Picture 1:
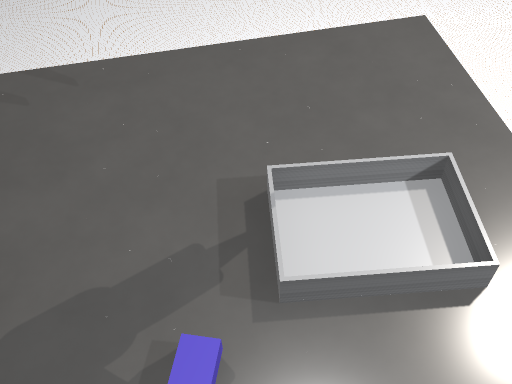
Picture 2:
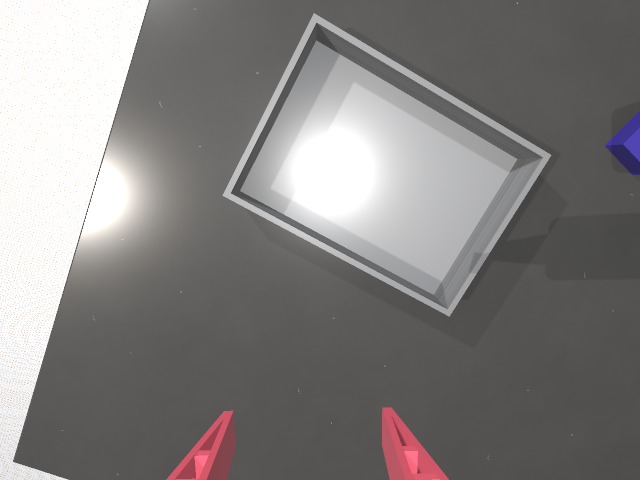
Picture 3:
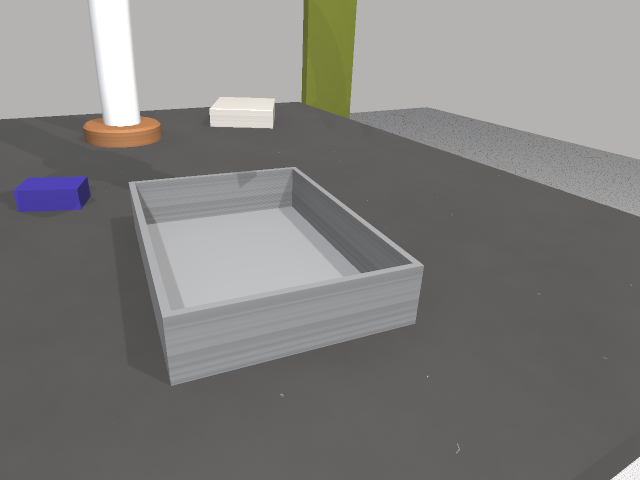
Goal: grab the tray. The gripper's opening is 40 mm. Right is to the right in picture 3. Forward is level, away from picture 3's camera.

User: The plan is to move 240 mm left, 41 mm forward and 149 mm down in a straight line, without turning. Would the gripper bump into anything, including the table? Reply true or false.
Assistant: false
